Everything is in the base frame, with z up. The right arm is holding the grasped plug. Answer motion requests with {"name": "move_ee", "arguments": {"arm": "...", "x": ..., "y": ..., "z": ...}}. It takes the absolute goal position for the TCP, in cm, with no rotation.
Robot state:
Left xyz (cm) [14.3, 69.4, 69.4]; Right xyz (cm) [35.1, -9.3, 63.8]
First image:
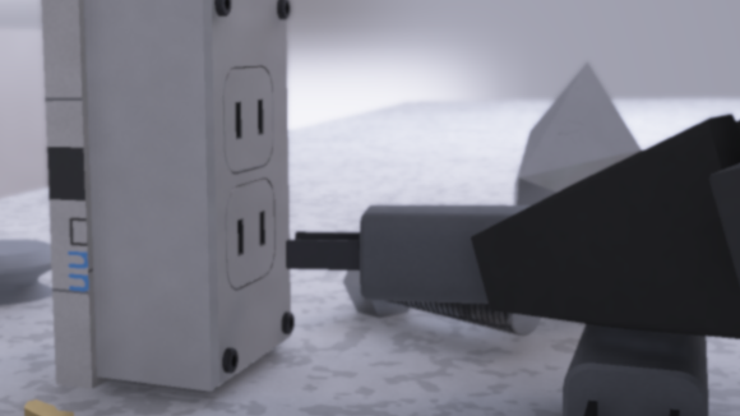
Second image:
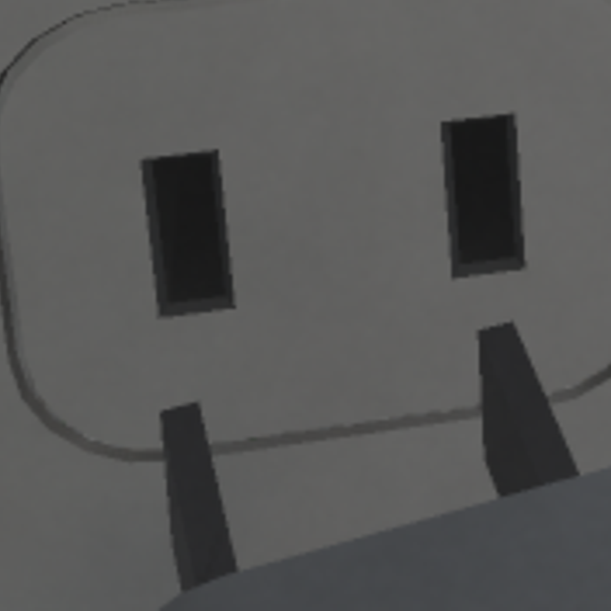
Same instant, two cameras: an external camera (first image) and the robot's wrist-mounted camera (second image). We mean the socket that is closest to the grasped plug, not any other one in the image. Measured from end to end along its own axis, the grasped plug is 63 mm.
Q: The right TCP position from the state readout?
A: [35.1, -9.3, 63.8]
